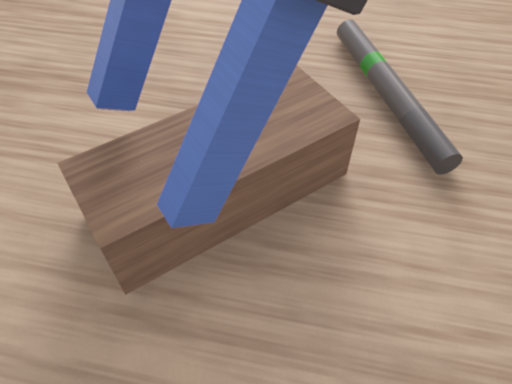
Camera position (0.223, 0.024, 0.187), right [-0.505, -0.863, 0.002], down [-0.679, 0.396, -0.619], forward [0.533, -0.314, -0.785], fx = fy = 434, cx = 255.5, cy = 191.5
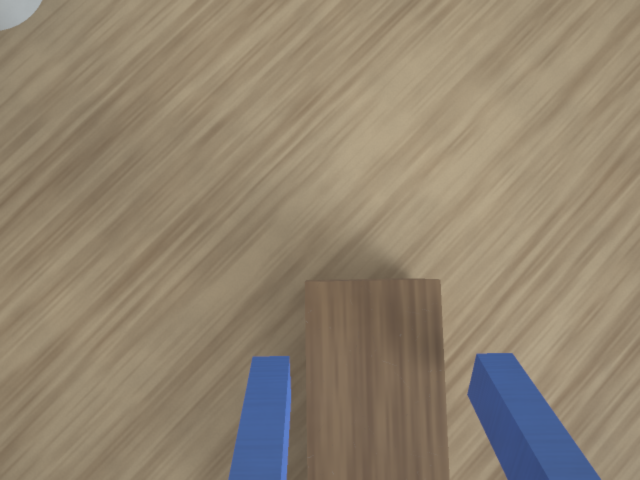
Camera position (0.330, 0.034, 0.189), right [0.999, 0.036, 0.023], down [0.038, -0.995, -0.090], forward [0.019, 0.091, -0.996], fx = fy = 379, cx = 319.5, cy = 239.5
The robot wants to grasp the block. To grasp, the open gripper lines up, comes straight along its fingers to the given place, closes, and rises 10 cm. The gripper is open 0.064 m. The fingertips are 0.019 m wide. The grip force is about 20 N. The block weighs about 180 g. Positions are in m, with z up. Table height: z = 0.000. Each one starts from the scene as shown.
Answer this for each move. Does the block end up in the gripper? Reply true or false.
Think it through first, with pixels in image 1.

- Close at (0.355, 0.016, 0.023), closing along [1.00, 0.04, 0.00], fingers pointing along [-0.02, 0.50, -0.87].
Open fingertips: (99, 166) and (153, 261)
Their height above the table: 0.023 m
Way in: clear.
The fingers overlap it by 0.027 m from their tips.
Width at the pads: 0.052 m
Once gripped, the pads press on it head-on.
Weight: about 180 g
Center of mass: (218, 169)
The pads can hold that.
Answer: true

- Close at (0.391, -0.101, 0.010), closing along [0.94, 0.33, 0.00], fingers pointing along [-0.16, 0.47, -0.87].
Open fingertips: (252, 83) and (334, 128)
Their height above the table: 0.010 m
Way in: clear.
The fingers overlap it by 0.011 m from their tips.
They only catch its edge, so the first finger pushes it aside.
Answer: false

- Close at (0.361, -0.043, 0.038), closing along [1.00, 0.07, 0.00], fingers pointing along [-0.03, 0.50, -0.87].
Open fingertips: (196, 99) and (267, 176)
Their height above the table: 0.038 m
Way in: clear.
The fingers overlap it by 0.010 m from their tips.
Width at the pads: 0.052 m
Once gripped, the pads press on it head-on.
Weight: about 180 g
Center of mass: (218, 169)
The pads can hold that.
Answer: true
